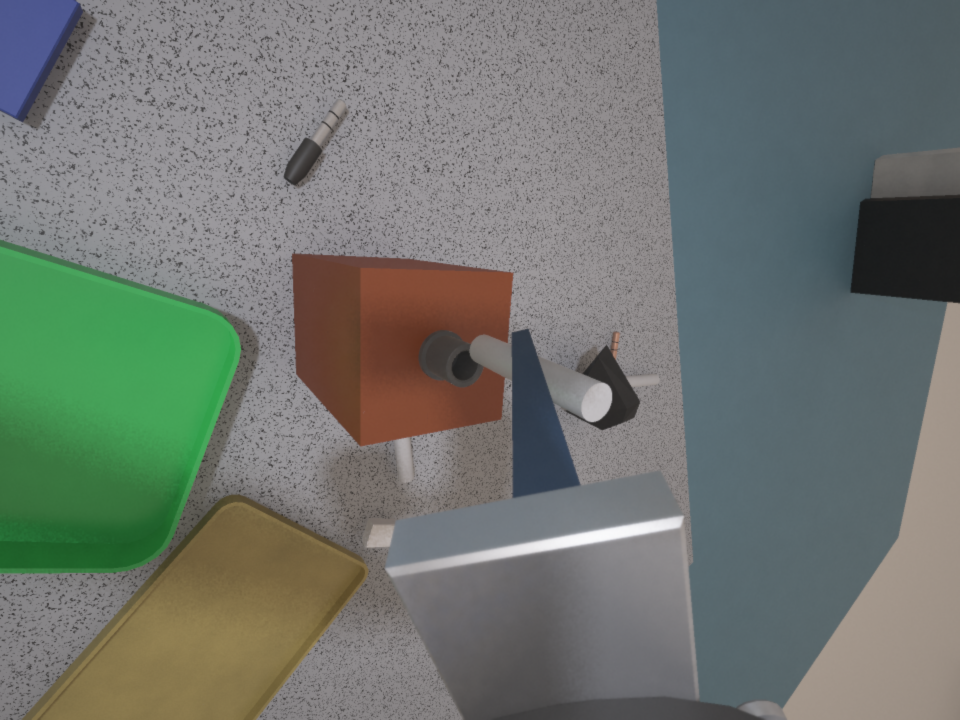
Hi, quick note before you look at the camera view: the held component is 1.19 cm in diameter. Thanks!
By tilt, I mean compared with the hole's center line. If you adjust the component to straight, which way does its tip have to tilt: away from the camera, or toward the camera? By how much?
Toward the camera, 3 degrees
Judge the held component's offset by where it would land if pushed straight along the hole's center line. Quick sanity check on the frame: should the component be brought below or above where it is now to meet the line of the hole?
Below
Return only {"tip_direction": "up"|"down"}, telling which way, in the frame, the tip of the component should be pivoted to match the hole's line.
{"tip_direction": "down"}
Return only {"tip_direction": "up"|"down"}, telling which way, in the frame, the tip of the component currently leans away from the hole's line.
{"tip_direction": "up"}
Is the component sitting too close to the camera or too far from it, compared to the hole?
Too far
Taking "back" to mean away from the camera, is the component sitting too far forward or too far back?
too far back
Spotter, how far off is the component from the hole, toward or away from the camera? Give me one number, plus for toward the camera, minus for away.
-1.6 mm
